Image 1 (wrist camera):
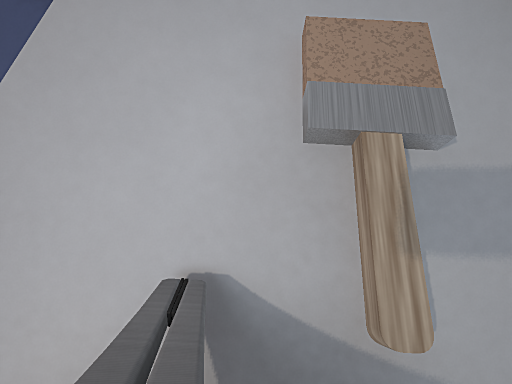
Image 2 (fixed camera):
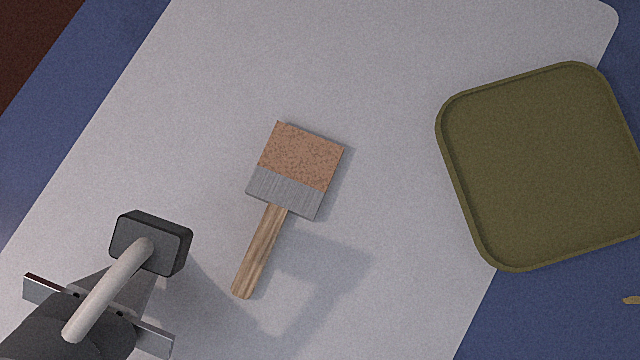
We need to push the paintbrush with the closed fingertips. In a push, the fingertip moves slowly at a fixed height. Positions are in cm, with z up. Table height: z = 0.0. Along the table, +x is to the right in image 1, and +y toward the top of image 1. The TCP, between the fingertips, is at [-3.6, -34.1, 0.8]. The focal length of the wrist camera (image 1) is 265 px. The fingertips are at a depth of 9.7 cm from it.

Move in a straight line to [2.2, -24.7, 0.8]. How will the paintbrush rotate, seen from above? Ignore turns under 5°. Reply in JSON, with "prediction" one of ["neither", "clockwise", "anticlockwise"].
{"prediction": "clockwise"}

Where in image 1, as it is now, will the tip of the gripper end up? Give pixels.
[320, 83]
